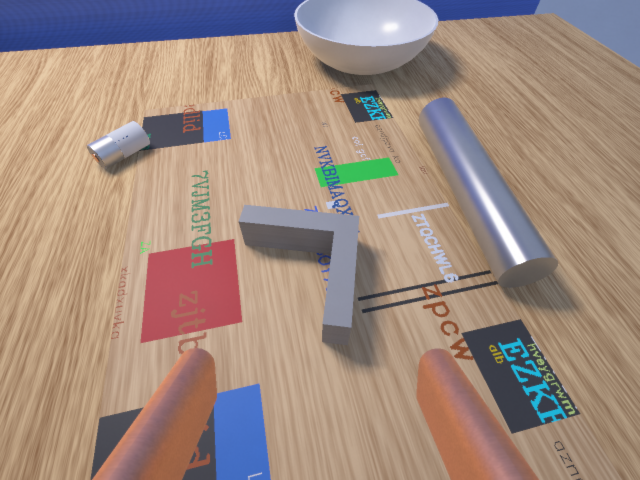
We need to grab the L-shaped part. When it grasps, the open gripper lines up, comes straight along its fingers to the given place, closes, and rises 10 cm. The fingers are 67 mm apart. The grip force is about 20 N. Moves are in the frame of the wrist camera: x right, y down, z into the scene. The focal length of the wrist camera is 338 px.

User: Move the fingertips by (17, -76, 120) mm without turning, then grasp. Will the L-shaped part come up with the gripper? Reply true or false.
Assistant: false

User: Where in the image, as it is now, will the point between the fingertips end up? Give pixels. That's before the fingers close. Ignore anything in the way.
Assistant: (343, 197)

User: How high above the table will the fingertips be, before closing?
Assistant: 58 mm
